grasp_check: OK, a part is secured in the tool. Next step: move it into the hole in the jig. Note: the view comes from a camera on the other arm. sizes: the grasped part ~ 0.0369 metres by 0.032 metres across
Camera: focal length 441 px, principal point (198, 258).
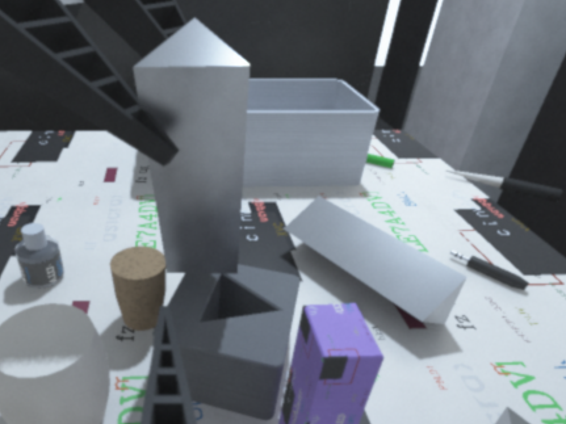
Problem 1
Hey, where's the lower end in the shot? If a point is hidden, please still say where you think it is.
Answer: (202, 257)
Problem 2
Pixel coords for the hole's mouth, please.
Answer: (233, 299)
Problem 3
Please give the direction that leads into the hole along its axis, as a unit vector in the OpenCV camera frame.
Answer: [-0.02, 0.81, 0.58]
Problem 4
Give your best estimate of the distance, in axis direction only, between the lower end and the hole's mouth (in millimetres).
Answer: 11.1
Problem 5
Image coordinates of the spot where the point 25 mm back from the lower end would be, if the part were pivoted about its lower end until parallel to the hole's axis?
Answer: (203, 216)
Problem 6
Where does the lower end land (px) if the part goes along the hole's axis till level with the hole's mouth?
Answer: (202, 273)
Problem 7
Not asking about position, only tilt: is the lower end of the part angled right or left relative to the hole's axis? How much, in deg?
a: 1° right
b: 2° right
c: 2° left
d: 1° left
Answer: b
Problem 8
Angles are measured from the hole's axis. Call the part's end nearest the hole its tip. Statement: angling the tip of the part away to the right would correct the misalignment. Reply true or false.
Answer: false
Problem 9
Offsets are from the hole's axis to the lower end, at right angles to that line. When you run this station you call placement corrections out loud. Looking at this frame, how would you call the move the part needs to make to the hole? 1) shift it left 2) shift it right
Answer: 2
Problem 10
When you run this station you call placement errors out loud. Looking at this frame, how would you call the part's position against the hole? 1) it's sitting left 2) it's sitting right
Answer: 1
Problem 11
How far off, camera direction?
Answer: 20.4 mm too far from the camera.
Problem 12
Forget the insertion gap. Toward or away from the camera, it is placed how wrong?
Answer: Too far away from the camera
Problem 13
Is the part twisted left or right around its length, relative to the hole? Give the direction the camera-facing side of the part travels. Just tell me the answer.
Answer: Left
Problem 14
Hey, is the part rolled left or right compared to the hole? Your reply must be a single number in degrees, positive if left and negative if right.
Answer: +15
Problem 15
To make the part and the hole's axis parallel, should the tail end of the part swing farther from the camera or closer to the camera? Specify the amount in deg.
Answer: 18° farther
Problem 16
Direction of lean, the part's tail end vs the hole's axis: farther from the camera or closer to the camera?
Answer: Closer
